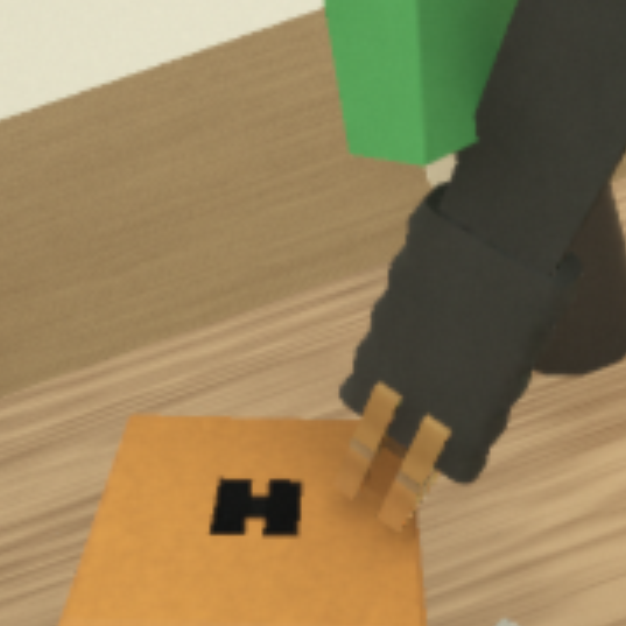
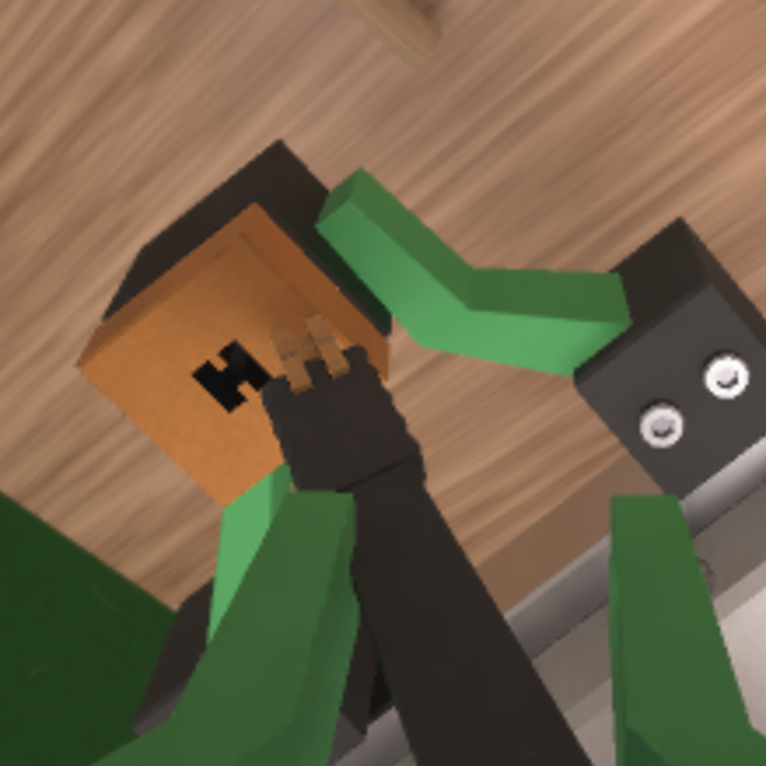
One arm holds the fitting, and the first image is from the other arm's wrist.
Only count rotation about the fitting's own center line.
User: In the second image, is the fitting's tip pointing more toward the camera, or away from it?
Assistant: away
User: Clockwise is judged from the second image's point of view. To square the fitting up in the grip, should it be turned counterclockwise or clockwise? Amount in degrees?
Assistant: clockwise, 8 degrees
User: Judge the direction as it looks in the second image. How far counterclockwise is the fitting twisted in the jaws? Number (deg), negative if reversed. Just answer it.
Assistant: +8
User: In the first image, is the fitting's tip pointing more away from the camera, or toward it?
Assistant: away
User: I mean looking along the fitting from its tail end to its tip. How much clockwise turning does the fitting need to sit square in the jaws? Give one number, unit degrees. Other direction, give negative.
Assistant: +8
